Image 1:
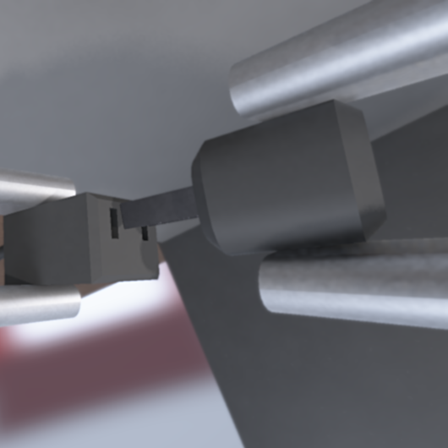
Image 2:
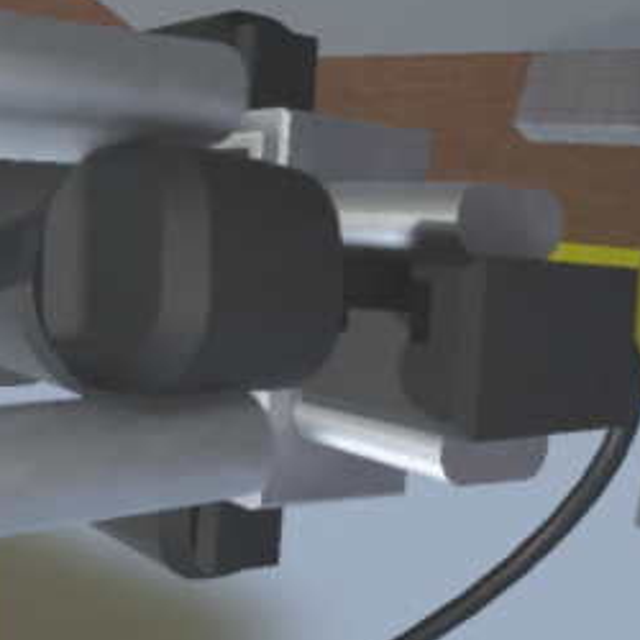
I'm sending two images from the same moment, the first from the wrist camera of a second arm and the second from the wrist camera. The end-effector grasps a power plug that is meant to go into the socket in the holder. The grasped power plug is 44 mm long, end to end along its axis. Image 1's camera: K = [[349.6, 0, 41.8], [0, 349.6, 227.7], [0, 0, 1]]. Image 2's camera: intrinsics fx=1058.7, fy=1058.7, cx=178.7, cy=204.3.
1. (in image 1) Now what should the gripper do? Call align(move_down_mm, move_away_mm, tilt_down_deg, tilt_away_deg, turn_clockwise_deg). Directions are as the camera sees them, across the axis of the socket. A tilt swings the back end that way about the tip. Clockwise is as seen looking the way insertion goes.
align(2.1, 0.3, 1, -7, 8)
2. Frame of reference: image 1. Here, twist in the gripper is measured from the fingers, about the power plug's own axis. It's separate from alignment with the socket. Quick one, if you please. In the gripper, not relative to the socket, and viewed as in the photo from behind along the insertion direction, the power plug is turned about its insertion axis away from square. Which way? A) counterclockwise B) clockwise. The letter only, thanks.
B
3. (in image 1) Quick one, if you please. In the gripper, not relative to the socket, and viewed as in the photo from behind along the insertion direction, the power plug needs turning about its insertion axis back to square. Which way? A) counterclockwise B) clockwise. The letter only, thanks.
A
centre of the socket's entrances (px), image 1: (129, 225)
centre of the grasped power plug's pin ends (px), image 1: (135, 215)
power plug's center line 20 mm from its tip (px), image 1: (219, 198)
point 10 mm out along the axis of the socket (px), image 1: (165, 219)
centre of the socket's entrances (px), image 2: (379, 306)
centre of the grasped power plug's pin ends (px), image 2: (364, 289)
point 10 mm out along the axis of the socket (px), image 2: (324, 304)
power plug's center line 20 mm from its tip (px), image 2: (262, 278)
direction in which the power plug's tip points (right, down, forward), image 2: [0.69, 0.12, 0.72]
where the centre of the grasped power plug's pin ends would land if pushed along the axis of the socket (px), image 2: (376, 289)
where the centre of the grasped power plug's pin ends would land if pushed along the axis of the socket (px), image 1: (127, 217)
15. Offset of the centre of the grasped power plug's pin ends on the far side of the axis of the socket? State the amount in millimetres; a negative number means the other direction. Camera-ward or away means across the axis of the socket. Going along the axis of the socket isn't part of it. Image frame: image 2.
0.5
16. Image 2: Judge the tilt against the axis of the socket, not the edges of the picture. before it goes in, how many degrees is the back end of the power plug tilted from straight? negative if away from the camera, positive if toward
+6.5°
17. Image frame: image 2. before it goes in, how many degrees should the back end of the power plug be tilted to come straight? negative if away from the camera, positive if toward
-6.5°
